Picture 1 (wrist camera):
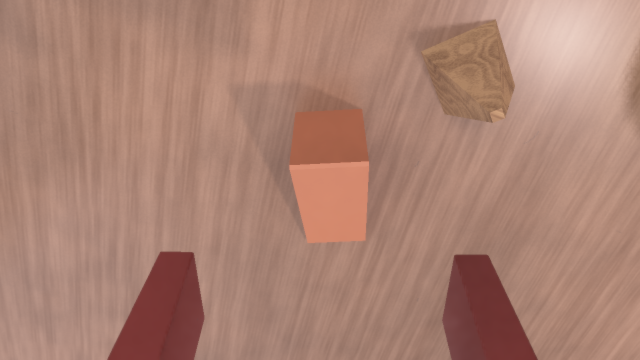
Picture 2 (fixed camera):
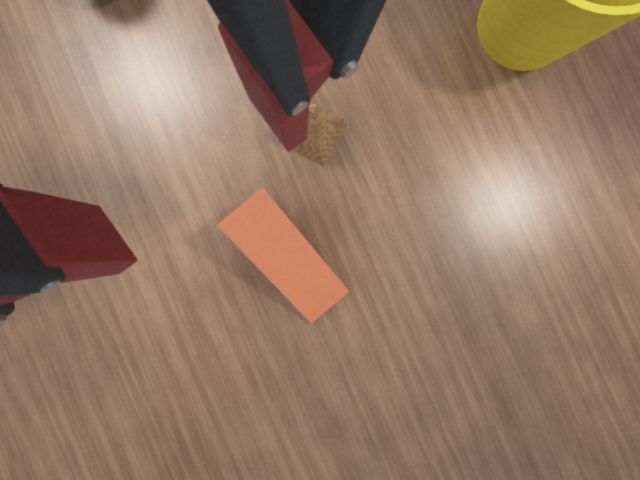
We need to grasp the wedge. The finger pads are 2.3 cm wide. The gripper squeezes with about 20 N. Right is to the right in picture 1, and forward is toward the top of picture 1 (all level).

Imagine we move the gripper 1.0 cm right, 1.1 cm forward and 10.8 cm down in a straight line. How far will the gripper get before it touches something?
About 8.8 cm
